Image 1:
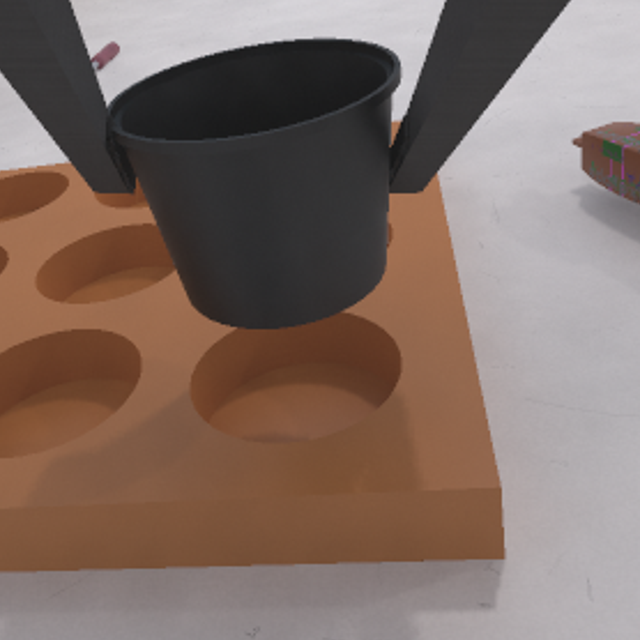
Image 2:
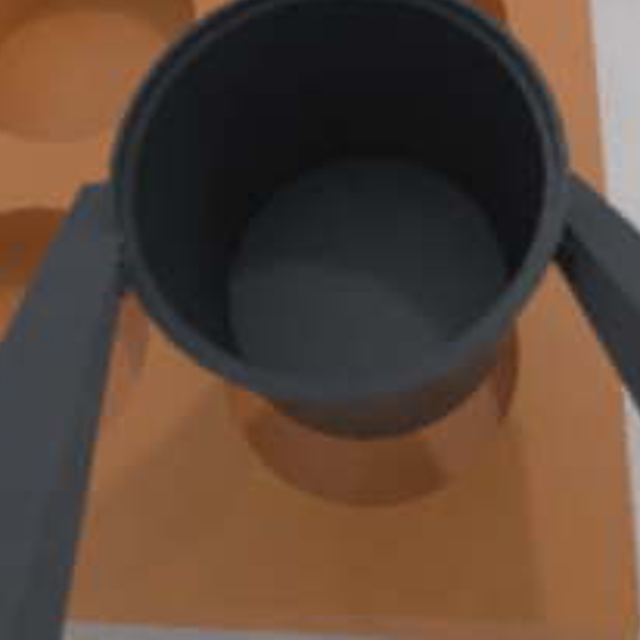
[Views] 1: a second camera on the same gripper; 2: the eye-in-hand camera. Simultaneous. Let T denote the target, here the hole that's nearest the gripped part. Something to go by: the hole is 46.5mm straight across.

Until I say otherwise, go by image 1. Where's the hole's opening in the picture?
(294, 368)
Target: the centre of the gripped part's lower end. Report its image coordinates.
(285, 270)
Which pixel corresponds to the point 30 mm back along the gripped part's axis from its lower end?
(259, 133)
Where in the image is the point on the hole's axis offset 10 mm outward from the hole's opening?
(286, 330)
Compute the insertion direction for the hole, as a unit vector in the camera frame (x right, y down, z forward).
[0.17, 0.88, 0.44]
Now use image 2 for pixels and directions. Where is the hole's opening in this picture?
(369, 346)
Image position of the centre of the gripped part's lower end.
(367, 287)
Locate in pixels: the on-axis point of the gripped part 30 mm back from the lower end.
(343, 195)
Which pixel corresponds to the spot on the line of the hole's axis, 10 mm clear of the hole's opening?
(363, 323)
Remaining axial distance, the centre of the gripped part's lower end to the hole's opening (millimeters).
25.0 mm
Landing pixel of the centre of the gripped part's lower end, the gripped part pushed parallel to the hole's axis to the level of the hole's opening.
(383, 350)
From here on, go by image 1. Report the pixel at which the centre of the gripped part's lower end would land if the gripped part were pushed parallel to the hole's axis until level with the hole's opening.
(303, 369)
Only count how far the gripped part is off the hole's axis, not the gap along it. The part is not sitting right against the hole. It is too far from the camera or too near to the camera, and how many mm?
Too near to the camera, by 0.8 mm.
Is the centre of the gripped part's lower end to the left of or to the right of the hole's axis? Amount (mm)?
Right, 2.0 mm
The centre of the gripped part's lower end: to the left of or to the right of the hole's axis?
Right
